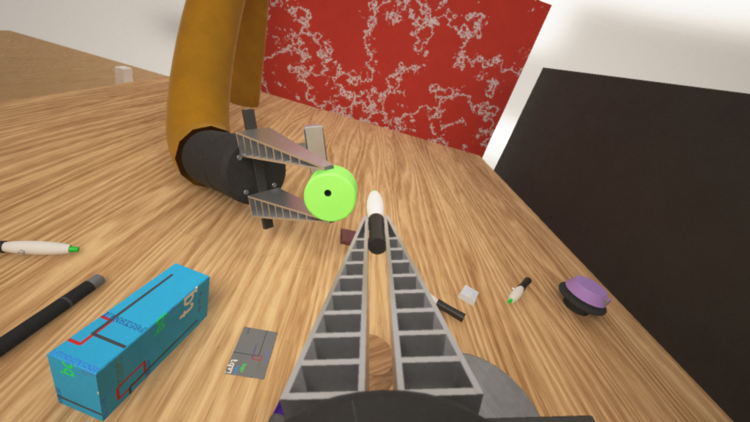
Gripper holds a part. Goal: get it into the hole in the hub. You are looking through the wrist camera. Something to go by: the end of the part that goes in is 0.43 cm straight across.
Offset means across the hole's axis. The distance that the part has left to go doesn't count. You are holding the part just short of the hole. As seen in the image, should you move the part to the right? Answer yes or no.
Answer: No
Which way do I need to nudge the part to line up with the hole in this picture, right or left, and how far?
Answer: Left, 32.7 mm
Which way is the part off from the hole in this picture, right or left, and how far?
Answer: Right, 32.7 mm
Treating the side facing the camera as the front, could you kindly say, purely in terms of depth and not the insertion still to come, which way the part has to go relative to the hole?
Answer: Toward the back
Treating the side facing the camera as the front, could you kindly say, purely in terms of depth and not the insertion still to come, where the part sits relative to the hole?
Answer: In front of it
